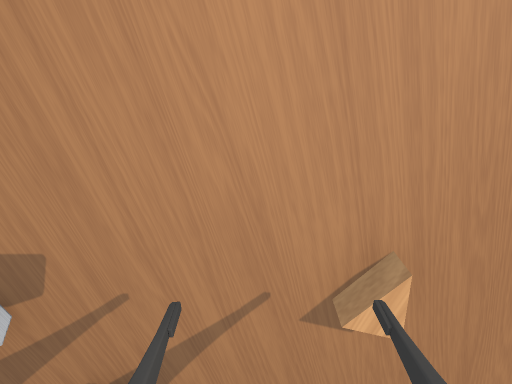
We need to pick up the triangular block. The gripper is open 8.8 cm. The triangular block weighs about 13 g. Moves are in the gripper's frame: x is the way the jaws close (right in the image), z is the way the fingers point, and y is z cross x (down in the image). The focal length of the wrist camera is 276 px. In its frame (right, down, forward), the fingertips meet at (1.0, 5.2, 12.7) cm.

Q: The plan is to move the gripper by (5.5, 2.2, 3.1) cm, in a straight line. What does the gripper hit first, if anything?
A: Nothing

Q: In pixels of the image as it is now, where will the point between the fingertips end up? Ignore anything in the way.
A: (363, 290)

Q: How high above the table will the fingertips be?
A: 1.6 cm

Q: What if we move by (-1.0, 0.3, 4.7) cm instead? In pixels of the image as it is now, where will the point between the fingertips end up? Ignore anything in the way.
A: (254, 248)

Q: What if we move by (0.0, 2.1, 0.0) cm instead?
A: (276, 336)

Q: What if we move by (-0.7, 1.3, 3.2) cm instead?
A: (259, 278)

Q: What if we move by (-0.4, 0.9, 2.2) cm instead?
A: (265, 285)
